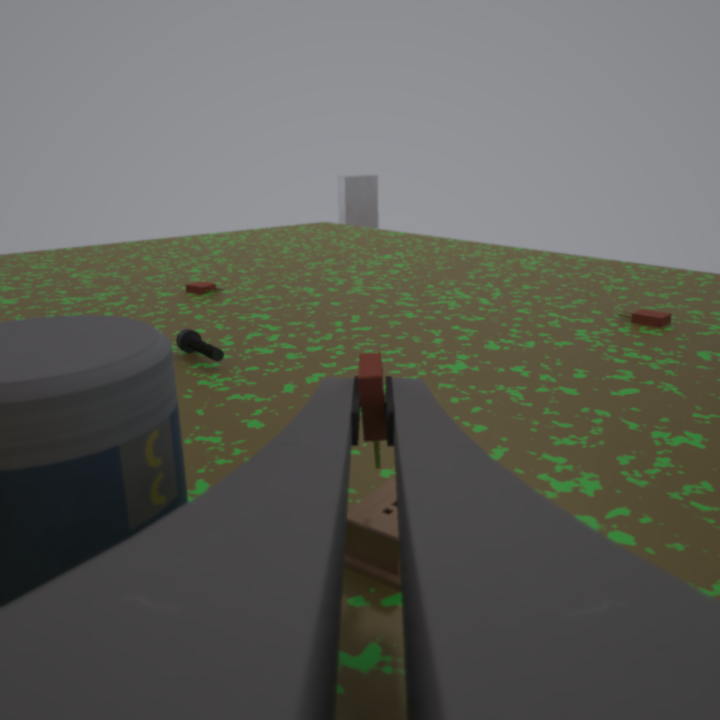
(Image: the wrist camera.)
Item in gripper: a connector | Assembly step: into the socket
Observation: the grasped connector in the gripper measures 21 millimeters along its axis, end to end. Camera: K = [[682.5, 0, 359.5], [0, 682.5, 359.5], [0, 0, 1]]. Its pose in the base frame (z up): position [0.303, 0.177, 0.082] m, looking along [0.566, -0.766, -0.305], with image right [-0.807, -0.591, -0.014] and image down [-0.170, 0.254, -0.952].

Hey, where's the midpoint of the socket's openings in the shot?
x=396, y=503
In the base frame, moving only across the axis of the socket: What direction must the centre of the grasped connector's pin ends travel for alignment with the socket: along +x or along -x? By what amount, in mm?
-x, 4 mm
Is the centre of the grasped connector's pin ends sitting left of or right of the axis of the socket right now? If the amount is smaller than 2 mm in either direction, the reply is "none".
left
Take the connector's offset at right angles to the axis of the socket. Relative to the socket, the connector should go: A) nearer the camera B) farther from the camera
A
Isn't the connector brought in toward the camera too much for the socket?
No
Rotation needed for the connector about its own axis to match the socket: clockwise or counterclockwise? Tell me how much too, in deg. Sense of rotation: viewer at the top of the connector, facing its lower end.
clockwise, 35.1°
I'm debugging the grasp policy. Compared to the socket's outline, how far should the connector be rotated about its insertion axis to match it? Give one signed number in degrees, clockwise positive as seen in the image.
35.1°
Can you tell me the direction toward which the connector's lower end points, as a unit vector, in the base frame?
[0.01, -0.13, -0.99]
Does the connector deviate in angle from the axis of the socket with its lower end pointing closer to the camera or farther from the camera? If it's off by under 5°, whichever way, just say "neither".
farther
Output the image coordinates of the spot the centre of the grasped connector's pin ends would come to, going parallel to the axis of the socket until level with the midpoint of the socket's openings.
x=378, y=501
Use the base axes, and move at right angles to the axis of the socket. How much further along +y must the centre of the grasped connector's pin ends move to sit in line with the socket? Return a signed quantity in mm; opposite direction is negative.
-1
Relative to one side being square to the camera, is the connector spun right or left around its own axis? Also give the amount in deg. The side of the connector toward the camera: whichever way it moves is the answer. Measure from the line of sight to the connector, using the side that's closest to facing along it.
left, 2.1°
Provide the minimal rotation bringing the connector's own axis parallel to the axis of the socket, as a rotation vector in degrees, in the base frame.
[7, 0, 0]
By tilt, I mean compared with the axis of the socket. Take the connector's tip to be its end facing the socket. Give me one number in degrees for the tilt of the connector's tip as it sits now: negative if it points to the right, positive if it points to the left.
-3.7°
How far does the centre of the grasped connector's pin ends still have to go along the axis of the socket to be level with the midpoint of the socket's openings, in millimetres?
10 mm
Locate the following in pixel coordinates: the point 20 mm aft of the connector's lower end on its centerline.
x=370, y=369
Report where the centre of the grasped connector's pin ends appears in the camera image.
x=378, y=457
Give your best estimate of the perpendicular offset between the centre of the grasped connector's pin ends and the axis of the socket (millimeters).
4 mm
